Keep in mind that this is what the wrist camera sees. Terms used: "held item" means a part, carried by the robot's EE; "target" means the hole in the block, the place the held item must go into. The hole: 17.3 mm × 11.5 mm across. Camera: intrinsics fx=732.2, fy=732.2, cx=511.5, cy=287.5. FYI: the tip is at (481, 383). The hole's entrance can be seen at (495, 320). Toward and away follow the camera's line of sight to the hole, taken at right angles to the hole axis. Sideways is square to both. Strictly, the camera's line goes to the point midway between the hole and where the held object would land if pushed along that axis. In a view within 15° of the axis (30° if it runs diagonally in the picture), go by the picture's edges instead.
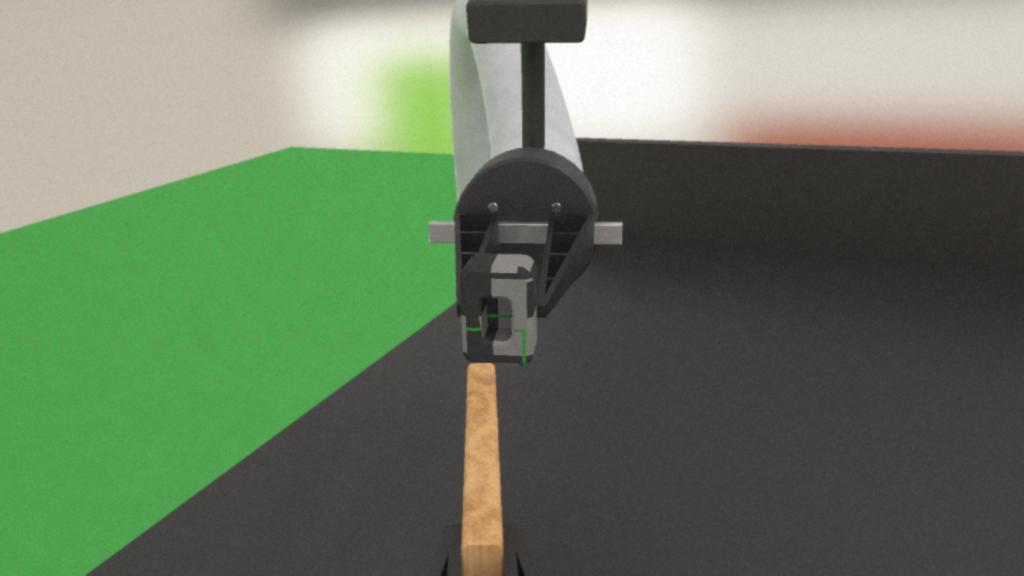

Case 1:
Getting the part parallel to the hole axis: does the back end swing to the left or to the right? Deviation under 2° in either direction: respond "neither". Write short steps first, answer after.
Tip at (481, 383)
50 mm back along its center line: (482, 474)
If it were straight, that would be at (447, 472)
The difference has a component of 33.0 px to the right
At about 4.0 px/mm, that's 33.0 / 4.0 = 8.2 mm
Its back end leans asin(8.2 / 50) = 9° that way, so its tip points to the left
Final answer: left
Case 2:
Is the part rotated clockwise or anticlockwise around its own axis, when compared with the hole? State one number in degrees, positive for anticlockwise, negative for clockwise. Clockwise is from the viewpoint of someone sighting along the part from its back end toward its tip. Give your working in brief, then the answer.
Across its tip, its midline runs from (469, 383) to (493, 383)
Matched to the hole, that would run from (469, 383) to (493, 382)
So it's rolled about 1° clockwise
Final answer: -1
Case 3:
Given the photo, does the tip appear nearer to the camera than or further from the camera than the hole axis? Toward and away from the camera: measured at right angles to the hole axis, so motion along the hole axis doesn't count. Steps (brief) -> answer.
Tip at (481, 383), hole at (495, 320)
Gap along the axis ≈ 45.6 mm
Pushed straight in, it lands at (502, 328)
Its miss has a component of 4.3 px further from the camera
Scale that way ≈ 2.47 px/mm
Offset = 4.3 / 2.47 = 1.7 mm
Final answer: further
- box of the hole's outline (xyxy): [480, 298, 511, 342]
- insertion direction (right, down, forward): [0.13, -0.33, 0.94]
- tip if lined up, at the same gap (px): (473, 374)
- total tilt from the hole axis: 10°
